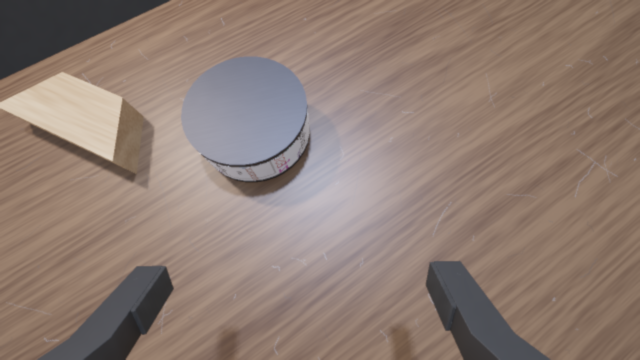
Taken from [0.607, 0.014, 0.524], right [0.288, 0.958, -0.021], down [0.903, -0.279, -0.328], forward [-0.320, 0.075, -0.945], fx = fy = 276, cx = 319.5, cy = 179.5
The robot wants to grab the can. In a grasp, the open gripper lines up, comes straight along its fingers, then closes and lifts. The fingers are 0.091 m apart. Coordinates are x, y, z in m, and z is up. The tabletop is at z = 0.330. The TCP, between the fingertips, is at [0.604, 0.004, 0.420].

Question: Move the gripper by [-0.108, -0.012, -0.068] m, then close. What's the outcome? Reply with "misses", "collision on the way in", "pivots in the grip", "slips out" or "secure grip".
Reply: secure grip

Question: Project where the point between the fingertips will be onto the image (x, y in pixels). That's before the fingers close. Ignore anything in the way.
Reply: [250, 125]

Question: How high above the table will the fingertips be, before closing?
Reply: 0.023 m

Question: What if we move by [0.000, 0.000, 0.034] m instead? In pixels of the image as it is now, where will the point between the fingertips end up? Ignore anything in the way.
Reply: [284, 274]

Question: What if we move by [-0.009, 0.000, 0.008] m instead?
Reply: [288, 247]
